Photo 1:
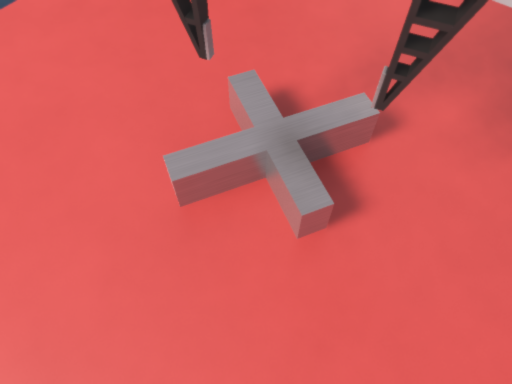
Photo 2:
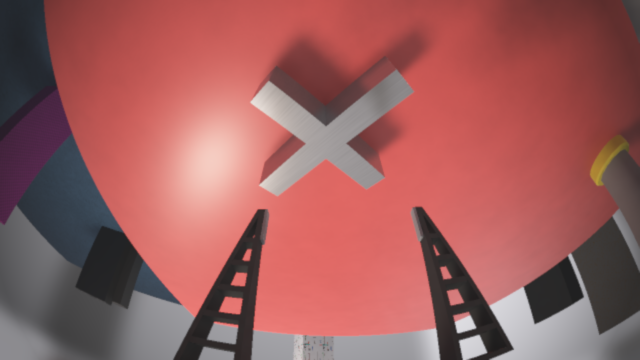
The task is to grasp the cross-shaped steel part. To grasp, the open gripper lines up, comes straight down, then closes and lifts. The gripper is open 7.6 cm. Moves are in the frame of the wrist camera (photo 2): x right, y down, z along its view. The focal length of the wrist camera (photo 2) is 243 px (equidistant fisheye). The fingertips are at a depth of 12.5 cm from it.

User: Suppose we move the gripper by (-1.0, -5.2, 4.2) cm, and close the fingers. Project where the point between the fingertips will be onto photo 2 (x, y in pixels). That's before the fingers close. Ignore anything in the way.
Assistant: (321, 128)

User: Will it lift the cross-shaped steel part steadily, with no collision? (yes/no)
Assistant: yes

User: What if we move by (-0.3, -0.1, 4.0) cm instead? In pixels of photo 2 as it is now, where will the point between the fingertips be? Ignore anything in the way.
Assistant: (331, 202)

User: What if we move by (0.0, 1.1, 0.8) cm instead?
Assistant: (340, 229)
